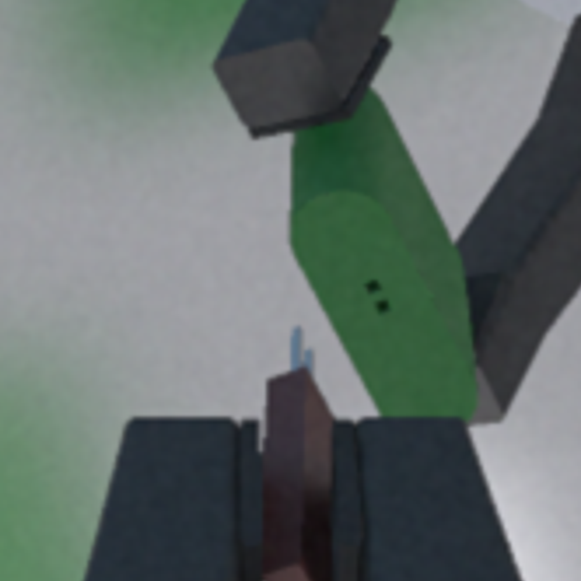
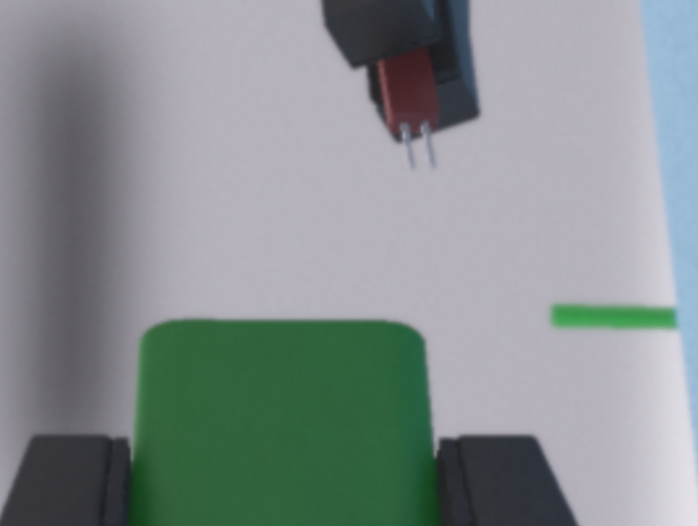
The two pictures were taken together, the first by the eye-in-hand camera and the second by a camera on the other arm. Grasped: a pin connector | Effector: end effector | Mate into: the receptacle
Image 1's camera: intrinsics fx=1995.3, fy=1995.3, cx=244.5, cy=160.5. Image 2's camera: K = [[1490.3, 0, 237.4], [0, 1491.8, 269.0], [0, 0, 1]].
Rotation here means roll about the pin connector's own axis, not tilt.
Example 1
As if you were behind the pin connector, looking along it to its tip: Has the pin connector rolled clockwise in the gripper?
No

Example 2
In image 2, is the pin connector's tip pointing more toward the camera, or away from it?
Toward

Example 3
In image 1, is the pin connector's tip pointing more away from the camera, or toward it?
Away

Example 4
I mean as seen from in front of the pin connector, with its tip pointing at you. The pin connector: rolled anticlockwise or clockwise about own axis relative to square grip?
Clockwise
